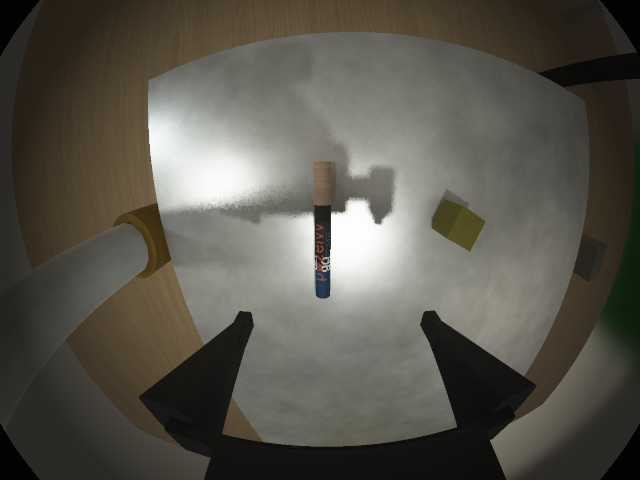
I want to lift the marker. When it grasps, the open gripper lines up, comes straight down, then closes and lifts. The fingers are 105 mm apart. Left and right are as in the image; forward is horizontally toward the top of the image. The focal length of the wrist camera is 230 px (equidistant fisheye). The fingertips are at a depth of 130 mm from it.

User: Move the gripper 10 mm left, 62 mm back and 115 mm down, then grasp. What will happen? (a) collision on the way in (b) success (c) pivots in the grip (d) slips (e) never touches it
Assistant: e

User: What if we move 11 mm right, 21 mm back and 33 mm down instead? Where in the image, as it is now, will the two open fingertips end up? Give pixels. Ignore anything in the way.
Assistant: (281, 315) and (414, 313)

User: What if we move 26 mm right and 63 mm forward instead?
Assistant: (290, 217) and (479, 222)

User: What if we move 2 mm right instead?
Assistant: (255, 319) and (423, 318)

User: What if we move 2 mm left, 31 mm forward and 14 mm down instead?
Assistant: (250, 263) and (420, 264)
